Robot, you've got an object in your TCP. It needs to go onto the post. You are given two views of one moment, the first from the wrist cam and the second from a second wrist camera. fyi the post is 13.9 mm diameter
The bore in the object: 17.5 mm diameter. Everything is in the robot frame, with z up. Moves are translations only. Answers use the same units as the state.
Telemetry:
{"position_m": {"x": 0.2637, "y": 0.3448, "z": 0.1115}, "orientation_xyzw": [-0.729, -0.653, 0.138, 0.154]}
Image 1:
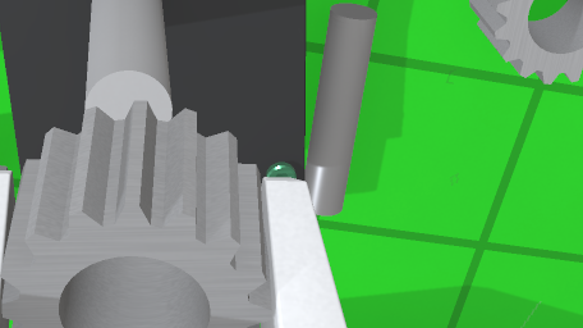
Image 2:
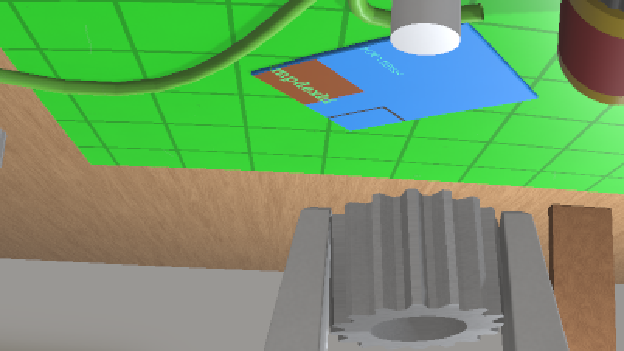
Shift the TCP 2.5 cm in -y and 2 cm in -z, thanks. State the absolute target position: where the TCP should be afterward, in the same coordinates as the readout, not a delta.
{"x": 0.2637, "y": 0.3198, "z": 0.0915}
